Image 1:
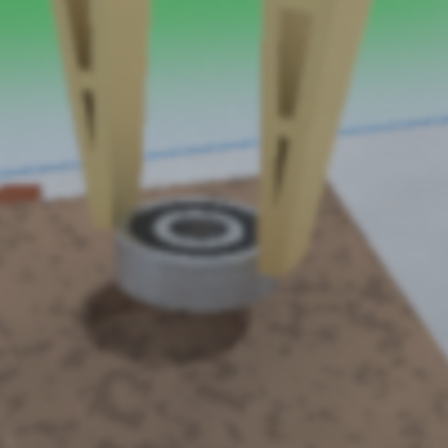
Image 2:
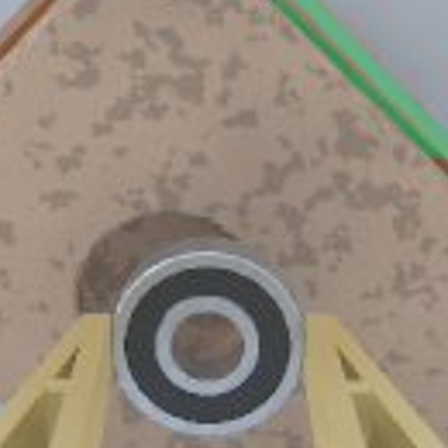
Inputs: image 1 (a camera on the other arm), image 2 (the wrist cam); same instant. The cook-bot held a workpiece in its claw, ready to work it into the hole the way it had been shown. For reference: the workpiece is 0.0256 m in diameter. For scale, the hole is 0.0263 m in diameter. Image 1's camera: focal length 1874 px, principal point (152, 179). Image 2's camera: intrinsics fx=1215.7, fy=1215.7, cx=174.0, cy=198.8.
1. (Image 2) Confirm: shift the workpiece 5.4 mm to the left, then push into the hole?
Not yet. Tilt the workpiece's back end 3.4° to the right and 7.7° further from the camera, pivoting on its leading end. Then make that move, and guide it straight in.
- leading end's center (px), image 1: (196, 275)
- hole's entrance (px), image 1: (164, 314)
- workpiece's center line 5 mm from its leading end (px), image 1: (197, 245)
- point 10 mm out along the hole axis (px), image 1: (166, 261)
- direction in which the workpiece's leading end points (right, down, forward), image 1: [-0.02, 0.93, 0.37]
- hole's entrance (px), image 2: (168, 300)
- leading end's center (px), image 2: (208, 326)
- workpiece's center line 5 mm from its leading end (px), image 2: (207, 339)
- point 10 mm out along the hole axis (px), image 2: (169, 332)
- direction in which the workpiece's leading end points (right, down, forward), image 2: [0.05, -0.23, 0.97]
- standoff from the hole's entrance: 9.1 mm
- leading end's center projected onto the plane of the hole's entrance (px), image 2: (205, 297)
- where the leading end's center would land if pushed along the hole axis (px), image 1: (195, 323)

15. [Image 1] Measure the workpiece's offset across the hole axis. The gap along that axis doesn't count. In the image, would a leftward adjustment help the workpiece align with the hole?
Yes

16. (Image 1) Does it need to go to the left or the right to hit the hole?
left

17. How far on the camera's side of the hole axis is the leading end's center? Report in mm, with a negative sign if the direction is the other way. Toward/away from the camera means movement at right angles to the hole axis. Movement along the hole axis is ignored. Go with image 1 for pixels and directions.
+2.3
